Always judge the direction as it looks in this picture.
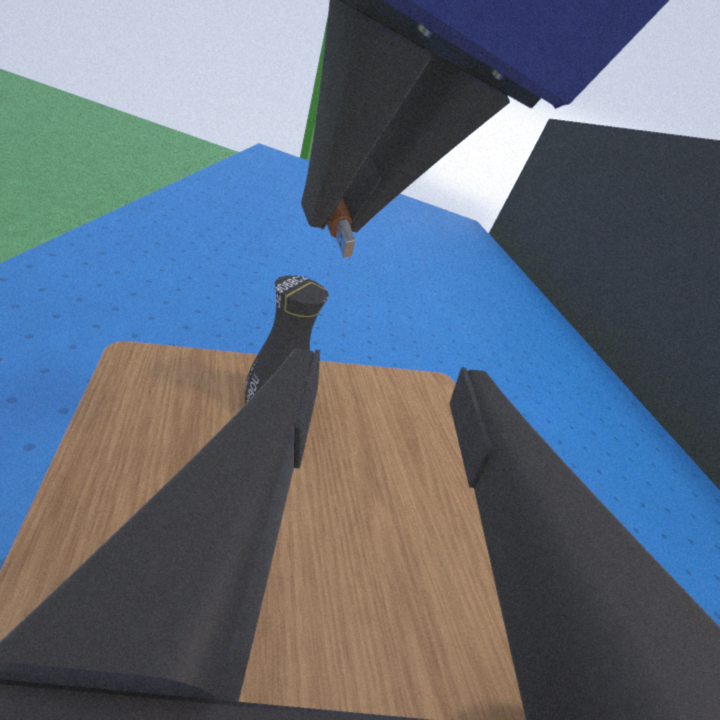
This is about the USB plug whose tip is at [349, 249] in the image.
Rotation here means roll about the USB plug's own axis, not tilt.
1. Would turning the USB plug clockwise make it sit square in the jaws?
yes
